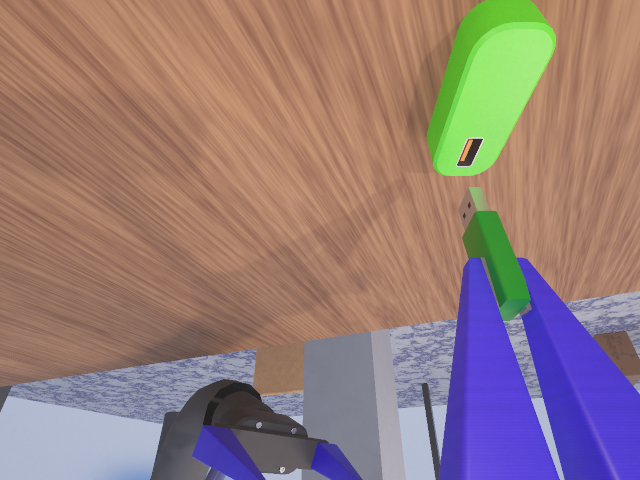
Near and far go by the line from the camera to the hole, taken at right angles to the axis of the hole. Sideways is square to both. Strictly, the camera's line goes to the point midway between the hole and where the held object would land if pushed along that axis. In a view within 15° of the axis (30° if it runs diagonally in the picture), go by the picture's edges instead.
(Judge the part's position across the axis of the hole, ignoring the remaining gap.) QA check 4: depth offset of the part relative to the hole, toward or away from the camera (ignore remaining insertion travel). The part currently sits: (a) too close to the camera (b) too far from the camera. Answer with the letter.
b
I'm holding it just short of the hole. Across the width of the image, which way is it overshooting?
To the left.
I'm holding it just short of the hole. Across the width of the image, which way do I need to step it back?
To the right.
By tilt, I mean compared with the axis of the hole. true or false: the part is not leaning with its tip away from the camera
false
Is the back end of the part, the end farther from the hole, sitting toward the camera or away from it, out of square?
Toward the camera
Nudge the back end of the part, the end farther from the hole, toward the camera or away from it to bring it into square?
Away from it
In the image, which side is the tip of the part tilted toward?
Left
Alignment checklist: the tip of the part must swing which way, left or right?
right
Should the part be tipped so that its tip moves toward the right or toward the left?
Its tip should move toward the right.
